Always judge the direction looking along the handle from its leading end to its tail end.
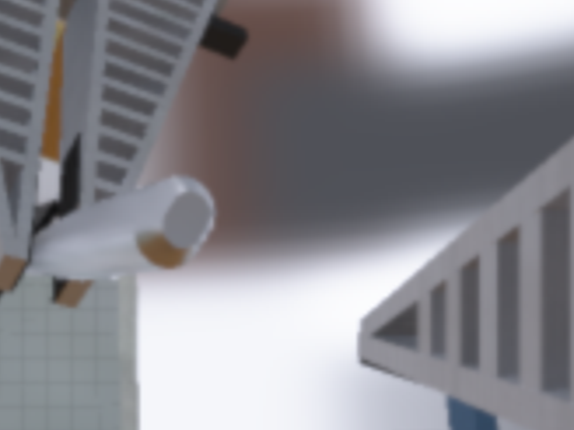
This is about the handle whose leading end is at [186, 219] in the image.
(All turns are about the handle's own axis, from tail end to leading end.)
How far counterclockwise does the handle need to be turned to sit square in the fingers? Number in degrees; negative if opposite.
+20
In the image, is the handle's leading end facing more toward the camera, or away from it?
Toward
